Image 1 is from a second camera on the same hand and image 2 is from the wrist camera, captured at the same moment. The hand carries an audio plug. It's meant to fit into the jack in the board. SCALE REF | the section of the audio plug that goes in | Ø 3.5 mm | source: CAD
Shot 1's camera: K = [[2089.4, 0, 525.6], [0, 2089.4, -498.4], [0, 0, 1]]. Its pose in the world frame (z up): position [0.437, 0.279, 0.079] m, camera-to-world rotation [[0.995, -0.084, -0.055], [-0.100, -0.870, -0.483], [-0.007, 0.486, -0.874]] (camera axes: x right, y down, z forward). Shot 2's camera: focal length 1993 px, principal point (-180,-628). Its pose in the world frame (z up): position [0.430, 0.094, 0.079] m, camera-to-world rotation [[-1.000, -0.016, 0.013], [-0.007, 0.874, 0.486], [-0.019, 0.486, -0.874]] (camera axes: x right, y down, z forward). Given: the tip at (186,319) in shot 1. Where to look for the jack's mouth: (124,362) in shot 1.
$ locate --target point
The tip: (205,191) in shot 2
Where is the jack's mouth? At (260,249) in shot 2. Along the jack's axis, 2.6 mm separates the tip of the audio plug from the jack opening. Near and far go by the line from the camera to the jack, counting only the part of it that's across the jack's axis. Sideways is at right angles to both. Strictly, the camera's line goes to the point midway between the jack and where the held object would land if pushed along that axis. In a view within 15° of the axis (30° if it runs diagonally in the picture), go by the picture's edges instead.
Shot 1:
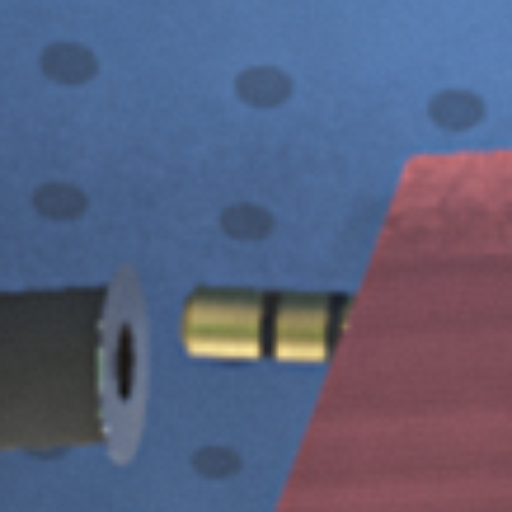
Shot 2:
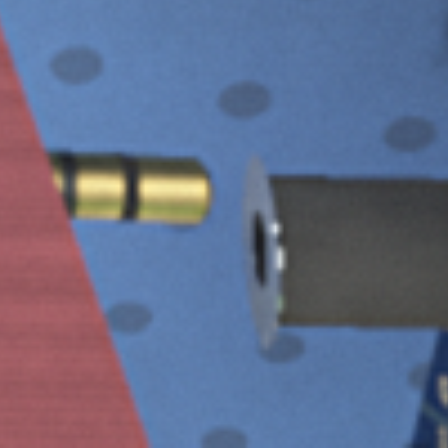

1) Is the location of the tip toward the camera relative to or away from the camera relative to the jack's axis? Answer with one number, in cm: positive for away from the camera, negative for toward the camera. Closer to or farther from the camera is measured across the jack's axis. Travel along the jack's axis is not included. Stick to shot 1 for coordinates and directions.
0.26

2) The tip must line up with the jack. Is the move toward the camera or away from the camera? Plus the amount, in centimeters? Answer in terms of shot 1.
toward, 0.26 cm

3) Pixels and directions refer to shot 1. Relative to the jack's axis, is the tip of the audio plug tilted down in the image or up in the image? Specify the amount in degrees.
up, 6°

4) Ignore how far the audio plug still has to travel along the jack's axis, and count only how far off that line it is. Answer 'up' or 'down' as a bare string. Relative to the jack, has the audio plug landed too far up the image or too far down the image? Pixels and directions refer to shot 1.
up

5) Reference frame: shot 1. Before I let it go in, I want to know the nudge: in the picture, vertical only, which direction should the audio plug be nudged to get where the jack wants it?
Down

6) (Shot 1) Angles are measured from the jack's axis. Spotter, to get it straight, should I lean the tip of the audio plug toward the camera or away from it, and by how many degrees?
Away from the camera, 3°

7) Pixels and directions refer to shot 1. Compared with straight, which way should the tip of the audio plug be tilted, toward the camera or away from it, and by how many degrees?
Away from the camera, 3°

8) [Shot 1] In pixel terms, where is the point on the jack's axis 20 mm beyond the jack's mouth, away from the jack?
(506,338)

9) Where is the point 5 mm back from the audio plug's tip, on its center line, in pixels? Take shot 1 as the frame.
(278,324)

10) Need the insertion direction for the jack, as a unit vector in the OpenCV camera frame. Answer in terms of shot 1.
[-0.99, 0.08, 0.05]

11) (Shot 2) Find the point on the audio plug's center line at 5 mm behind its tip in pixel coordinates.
(119,187)

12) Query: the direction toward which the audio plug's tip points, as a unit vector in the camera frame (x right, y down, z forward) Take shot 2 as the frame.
[0.99, 0.08, 0.08]

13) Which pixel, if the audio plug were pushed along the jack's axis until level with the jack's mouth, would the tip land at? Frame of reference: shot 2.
(252,192)

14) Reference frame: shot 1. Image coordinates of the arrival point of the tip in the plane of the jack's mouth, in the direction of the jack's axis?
(137,322)
